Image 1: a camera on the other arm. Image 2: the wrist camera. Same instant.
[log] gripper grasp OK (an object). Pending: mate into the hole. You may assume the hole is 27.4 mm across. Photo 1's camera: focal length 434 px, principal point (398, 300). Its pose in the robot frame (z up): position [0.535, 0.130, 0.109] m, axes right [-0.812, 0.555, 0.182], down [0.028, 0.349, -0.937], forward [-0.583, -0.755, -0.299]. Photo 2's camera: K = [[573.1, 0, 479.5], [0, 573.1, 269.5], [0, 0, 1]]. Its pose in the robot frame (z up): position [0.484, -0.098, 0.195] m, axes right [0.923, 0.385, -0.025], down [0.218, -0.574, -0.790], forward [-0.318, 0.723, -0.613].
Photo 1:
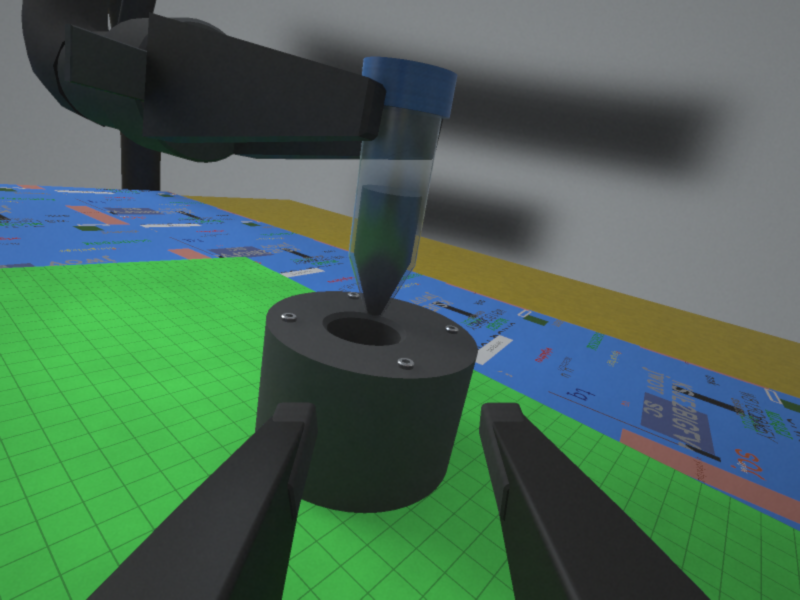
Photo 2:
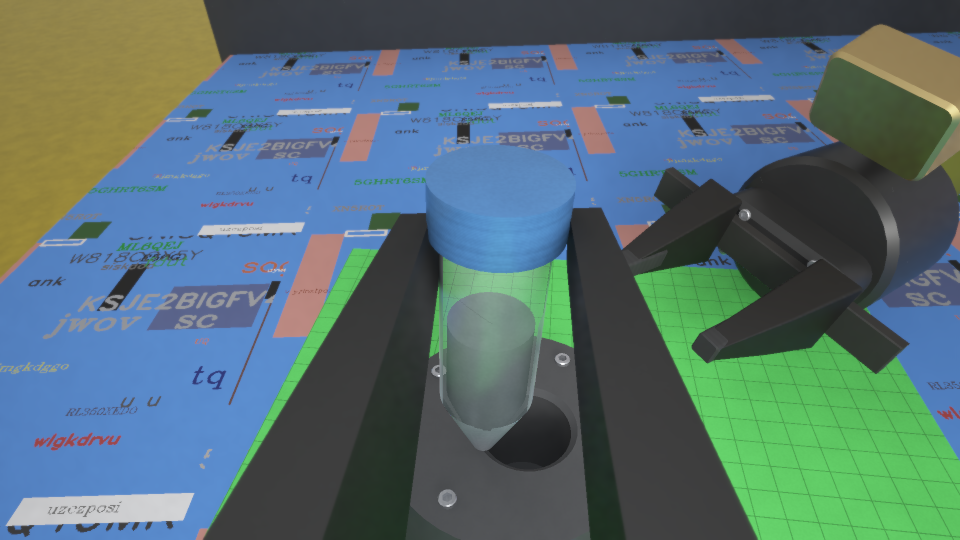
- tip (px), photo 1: (373, 314)
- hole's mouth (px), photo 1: (365, 327)
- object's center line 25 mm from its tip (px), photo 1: (382, 254)
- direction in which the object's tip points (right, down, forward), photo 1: [-0.16, 0.92, 0.35]
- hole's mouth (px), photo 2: (526, 426)
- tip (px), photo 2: (483, 441)
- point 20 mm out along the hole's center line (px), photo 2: (527, 382)
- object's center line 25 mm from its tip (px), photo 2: (486, 385)
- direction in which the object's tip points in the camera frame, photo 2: [-0.04, 0.79, 0.61]
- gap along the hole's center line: 0 mm
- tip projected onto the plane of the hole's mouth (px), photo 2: (483, 442)
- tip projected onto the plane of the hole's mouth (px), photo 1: (373, 315)
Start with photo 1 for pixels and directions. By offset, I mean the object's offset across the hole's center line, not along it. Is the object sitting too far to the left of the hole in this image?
No
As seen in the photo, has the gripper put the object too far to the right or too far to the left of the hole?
It has put it too far to the right.
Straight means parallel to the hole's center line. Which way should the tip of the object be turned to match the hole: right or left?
Left
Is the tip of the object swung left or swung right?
It's swung right.
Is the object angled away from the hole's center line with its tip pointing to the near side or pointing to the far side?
far side
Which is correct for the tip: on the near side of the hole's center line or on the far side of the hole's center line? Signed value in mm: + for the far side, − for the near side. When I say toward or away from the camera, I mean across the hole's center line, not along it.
+14
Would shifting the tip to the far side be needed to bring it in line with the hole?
no
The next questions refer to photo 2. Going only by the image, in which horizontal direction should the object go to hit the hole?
Rightward
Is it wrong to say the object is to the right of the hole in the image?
Yes
